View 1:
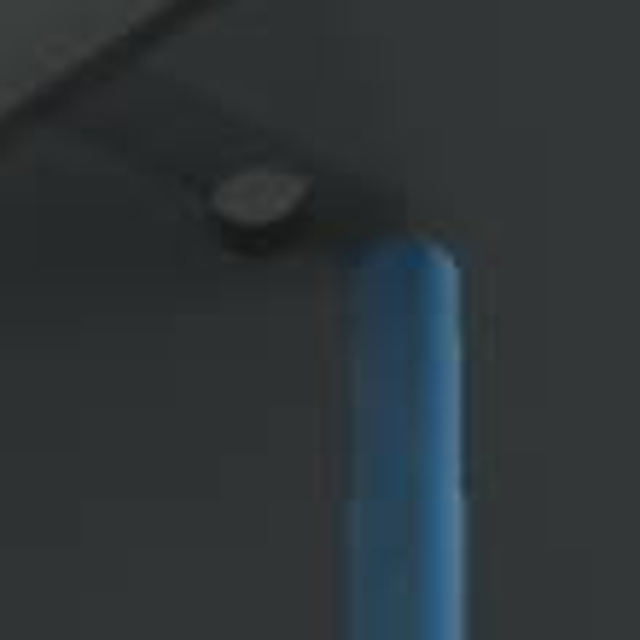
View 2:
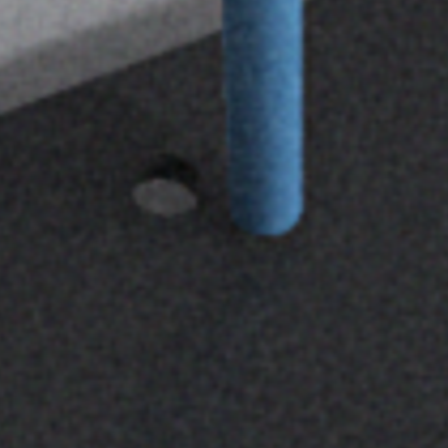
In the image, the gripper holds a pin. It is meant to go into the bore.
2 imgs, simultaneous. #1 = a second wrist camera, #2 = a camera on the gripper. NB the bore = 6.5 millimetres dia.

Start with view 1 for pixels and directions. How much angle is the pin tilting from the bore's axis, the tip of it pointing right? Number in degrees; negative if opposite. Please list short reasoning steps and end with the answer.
Tip at (407, 273)
30 mm back along its center line: (407, 592)
If it were straight, that would be at (482, 590)
The difference has a component of 74.4 px left
At about 18.29 px/mm, that's 74.4 / 18.29 = 4.1 mm
Its rear end leans asin(4.1 / 30) = 8° that way, so its tip points right
Final answer: +8
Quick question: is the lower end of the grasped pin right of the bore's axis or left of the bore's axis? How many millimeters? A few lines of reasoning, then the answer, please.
Tip at (407, 273), bore at (262, 213)
Gap along the axis ≈ 2.4 mm
Pushed straight in, it lands at (401, 250)
Its miss has a component of 128.7 px right
Scale that way ≈ 16.36 px/mm
Offset = 128.7 / 16.36 = 7.9 mm
Final answer: Right, 7.9 mm
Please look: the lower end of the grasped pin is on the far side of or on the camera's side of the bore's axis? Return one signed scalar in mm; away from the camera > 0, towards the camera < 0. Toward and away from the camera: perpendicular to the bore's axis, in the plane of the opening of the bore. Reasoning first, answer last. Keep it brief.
View 1: tip at (407, 273), bore at (262, 213)
View 2: tip at (265, 210), bore at (166, 184)
Let g be the gap along the axis, d the offset away from view 1's camera, and s the offset to the right in view 1
s ≈ 7.9 mm
In view 1 it looks 5.1 mm out along the axis: 0.56 g + 0.83 d - 0.03 s = 5.1
In view 2 it looks -1.0 mm out along the axis: 0.59 g - 0.79 d + 0.17 s = -1.0
Solving: g = 2.4 mm, d = 4.8 mm
Final answer: +4.8
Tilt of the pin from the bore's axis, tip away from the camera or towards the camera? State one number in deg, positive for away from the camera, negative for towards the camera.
+1
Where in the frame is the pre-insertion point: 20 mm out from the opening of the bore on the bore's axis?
(300, 414)
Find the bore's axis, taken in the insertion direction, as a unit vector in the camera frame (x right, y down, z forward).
[-0.14, -0.71, 0.69]
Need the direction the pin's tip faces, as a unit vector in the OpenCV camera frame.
[0.00, -0.71, 0.70]
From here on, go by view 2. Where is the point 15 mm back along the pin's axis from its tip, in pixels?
(263, 100)
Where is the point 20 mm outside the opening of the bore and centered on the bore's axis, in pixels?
(188, 37)
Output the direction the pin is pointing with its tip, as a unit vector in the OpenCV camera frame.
[0.00, 0.64, 0.77]
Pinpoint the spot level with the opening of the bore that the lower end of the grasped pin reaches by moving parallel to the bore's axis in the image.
(261, 226)
